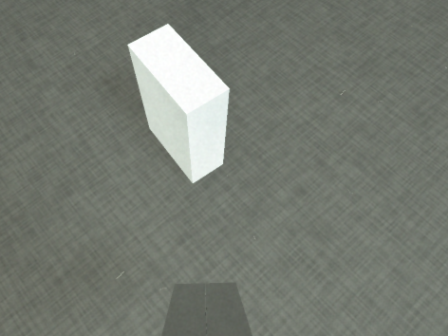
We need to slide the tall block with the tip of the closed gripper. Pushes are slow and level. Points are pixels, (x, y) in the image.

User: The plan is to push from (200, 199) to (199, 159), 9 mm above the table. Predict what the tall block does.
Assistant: It slides, and turns counterclockwise by about 5° (seen from above).
